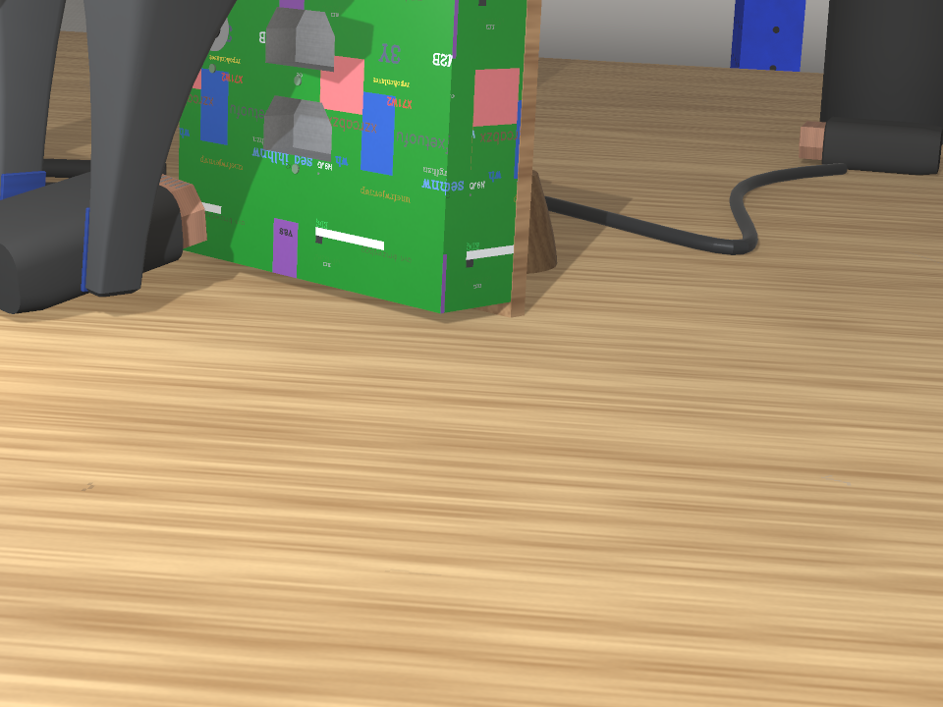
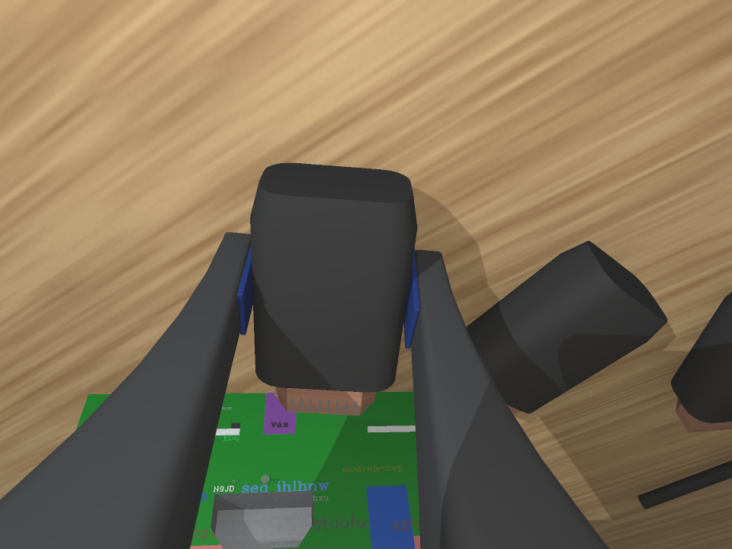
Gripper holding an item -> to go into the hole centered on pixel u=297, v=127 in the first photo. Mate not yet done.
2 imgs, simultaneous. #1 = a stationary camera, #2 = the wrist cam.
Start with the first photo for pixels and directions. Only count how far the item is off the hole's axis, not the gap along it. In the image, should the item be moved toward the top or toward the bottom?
Top

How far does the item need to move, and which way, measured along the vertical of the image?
13.5 mm toward the top

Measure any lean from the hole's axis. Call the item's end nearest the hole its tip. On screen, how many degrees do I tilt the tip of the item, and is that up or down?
11°, down

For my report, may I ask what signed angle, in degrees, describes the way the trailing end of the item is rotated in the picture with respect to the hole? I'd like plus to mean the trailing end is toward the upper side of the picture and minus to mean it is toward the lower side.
-11°

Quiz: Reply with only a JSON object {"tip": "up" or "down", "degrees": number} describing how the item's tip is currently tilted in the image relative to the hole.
{"tip": "up", "degrees": 11}

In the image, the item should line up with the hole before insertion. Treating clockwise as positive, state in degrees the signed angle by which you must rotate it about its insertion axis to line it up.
-6°

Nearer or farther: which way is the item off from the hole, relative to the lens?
Farther
